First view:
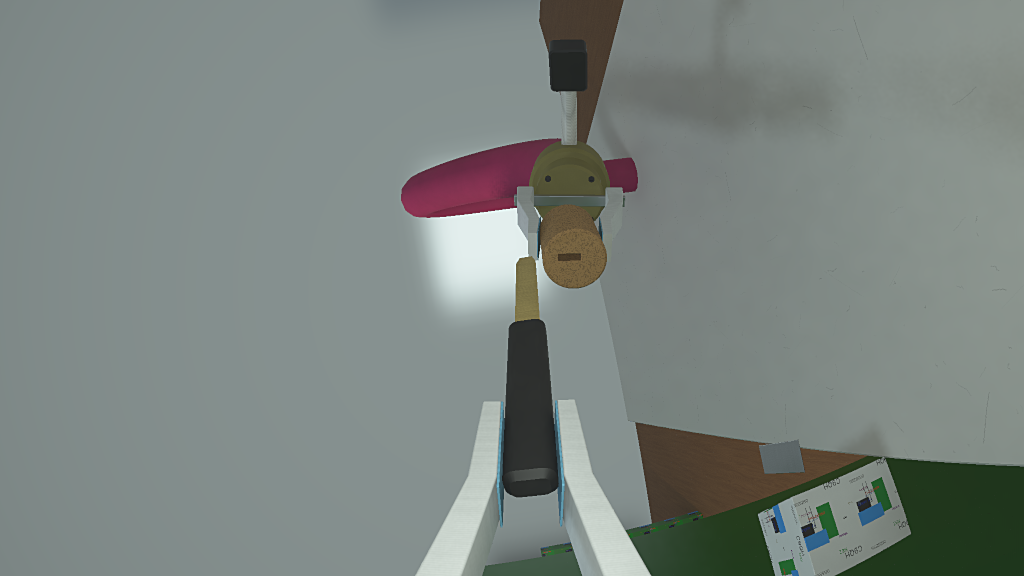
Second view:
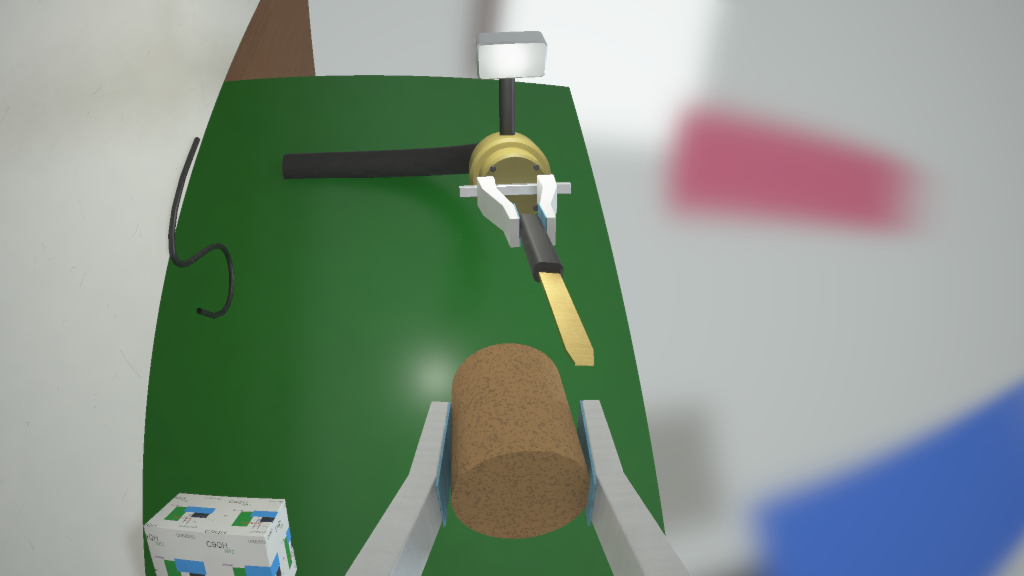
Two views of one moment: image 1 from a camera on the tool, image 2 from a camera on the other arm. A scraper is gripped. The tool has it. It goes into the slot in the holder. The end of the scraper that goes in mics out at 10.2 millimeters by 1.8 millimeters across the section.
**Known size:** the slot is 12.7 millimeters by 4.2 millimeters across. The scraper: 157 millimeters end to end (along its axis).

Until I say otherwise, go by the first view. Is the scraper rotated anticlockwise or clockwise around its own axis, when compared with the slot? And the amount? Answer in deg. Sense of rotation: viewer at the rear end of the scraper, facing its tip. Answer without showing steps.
8° anticlockwise

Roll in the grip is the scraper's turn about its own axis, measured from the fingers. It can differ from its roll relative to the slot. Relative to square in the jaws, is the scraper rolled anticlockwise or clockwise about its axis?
anticlockwise

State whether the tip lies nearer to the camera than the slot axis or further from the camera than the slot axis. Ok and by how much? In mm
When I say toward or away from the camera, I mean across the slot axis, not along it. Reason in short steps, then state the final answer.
The first view: tip at (525, 257), slot at (569, 257)
The second view: tip at (584, 364), slot at (515, 381)
Let g be the gap along the axis, d the offset away from the first view's camera, and s the offset to the right in the first view
s ≈ -23.7 mm
In the first view it looks -5.4 mm out along the axis: 0.39 g + 0.91 d + 0.1 s = -5.4
In the second view it looks 1.8 mm out along the axis: 0.61 g - 0.77 d + 0.19 s = 1.8
Solving: g = 4.0 mm, d = -5.0 mm
Final answer: 5.0 mm nearer
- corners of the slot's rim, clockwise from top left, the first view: (558, 254), (581, 253), (580, 260), (558, 261)
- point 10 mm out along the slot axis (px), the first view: (571, 264)
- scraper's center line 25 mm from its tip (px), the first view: (526, 277)
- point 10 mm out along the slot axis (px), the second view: (512, 364)
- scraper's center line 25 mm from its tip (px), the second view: (570, 327)
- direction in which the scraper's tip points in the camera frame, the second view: [0.09, 0.44, -0.90]
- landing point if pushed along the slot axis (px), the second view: (587, 371)
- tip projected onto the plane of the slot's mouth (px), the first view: (525, 255)

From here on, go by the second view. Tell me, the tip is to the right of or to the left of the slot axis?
right

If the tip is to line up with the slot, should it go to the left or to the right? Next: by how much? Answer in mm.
23.9 mm left
